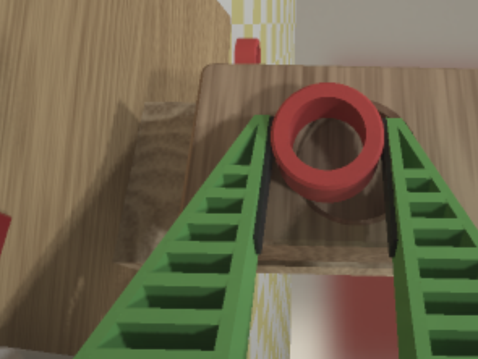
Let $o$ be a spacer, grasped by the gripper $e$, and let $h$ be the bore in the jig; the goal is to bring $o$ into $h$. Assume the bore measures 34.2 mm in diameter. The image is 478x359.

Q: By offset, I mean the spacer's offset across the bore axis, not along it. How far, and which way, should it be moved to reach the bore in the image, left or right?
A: 8.1 mm right

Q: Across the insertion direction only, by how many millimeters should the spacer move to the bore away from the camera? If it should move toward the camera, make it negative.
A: -1.2 mm

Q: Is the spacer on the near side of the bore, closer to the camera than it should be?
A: No

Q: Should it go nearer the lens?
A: Yes
